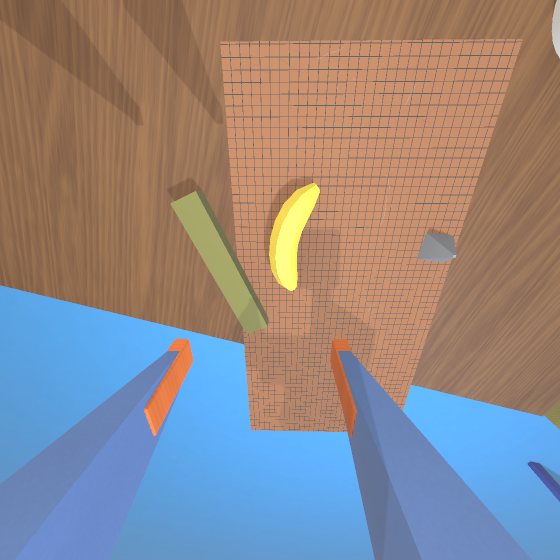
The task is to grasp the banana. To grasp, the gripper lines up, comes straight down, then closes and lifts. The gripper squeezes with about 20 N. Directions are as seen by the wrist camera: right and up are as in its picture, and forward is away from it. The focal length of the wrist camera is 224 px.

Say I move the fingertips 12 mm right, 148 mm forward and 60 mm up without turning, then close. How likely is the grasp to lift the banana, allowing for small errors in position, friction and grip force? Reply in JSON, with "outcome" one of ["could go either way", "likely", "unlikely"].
{"outcome": "could go either way"}

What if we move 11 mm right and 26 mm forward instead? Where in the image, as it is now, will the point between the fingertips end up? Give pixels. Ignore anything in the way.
[284, 335]

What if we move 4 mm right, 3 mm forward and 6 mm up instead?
[269, 335]
